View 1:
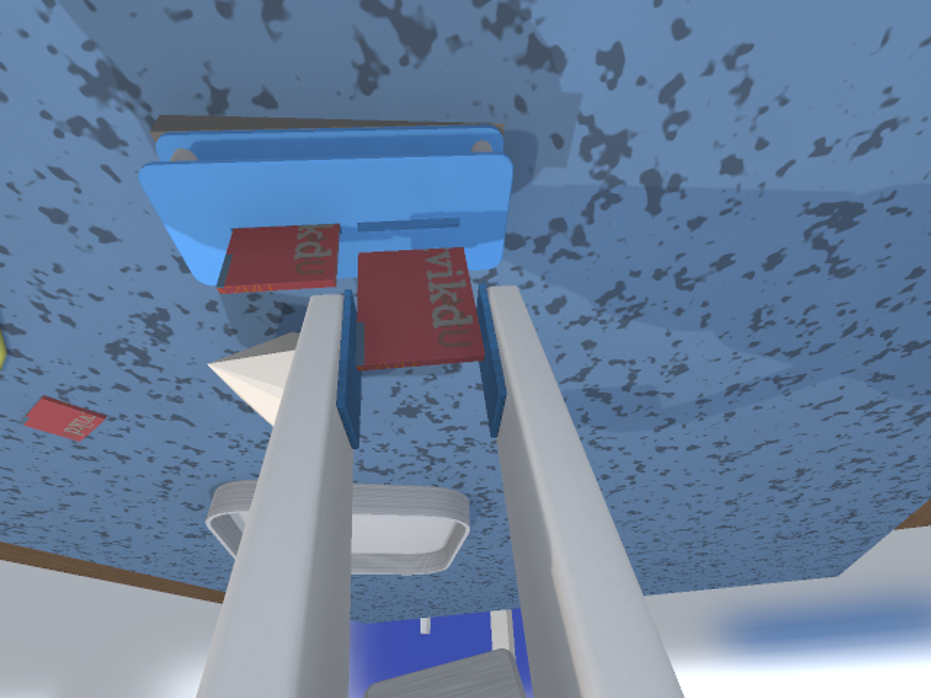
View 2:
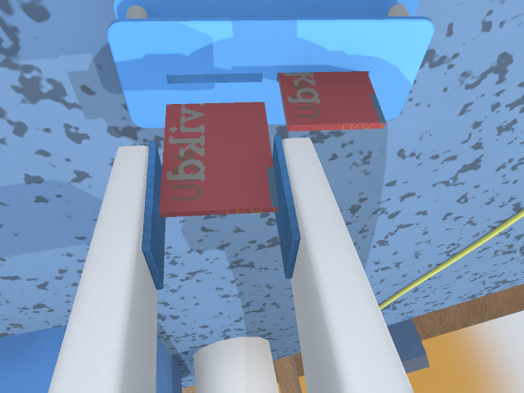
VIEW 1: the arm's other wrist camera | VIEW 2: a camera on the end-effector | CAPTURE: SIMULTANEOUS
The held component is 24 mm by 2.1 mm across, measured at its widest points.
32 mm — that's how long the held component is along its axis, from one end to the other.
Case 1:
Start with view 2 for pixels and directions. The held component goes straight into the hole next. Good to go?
Yes. It's lined up and straight, so push it straight in.
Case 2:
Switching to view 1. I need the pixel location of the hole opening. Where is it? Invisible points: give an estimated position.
(409, 225)
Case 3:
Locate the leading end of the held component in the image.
(411, 252)
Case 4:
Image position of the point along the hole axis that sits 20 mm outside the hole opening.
(414, 281)
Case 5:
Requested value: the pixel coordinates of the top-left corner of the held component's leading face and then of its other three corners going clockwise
(358, 252), (463, 246), (463, 253), (359, 259)
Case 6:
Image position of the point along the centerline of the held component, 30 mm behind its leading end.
(421, 354)
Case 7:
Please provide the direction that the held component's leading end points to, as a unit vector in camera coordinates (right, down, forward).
[-0.13, -0.78, 0.61]
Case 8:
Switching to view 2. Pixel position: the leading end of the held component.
(216, 105)
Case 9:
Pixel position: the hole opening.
(215, 79)
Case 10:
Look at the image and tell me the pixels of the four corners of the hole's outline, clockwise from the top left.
(166, 75), (262, 73), (261, 82), (168, 84)
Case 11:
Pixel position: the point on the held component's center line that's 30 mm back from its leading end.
(219, 204)
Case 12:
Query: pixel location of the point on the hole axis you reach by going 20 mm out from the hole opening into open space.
(217, 133)
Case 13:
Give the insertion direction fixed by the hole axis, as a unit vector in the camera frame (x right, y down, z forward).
[-0.09, -0.80, 0.59]
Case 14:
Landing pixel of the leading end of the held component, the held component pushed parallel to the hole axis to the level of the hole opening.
(215, 79)
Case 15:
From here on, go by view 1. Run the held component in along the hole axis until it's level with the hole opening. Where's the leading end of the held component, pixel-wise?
(409, 225)
